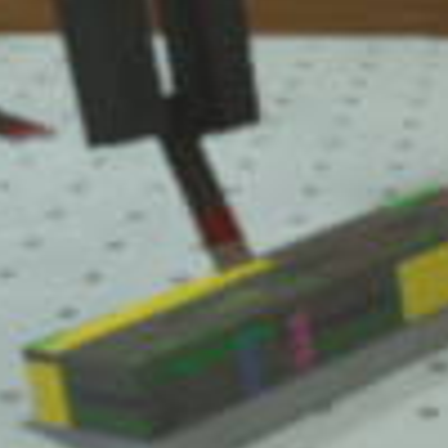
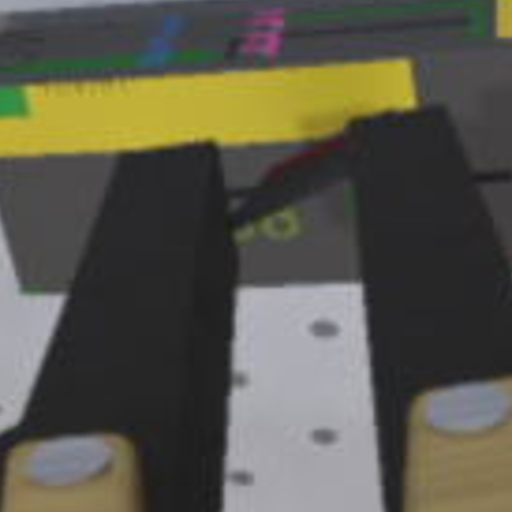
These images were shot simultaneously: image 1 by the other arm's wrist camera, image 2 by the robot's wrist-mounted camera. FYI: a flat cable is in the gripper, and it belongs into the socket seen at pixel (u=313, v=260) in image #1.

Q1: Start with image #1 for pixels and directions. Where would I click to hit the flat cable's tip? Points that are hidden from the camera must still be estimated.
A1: x=236, y=268

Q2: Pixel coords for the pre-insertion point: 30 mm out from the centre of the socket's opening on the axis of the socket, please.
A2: x=280, y=71

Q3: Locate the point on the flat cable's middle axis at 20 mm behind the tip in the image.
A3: x=184, y=151

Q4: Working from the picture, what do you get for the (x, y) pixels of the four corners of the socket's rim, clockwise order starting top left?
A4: x=282, y=271, x=338, y=249, x=343, y=249, x=288, y=272

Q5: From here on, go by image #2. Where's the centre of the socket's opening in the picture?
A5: x=447, y=182

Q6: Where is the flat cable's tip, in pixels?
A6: x=336, y=135

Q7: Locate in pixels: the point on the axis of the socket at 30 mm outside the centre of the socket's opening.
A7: x=430, y=386

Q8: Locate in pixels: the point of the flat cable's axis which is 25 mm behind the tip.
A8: x=292, y=194

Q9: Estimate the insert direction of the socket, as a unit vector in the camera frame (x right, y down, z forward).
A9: [0.13, -0.39, 0.91]

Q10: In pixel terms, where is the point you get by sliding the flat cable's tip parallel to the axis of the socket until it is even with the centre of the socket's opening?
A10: x=338, y=127

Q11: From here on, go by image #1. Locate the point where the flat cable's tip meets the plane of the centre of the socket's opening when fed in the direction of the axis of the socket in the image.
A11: x=238, y=275

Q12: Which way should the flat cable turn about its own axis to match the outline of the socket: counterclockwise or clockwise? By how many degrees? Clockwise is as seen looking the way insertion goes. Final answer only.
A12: clockwise, 20°

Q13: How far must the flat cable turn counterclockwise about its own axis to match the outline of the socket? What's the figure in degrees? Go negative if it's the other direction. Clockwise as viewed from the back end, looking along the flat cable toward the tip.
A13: -20

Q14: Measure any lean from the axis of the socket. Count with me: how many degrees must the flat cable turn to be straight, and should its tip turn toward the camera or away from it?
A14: 17 degrees, away from the camera.

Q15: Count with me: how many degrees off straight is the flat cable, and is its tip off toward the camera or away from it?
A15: 17 degrees, toward the camera.

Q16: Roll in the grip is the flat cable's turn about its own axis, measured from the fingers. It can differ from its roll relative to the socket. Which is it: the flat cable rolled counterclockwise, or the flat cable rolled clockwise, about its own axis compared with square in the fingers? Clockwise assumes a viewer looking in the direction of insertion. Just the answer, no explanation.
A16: counterclockwise
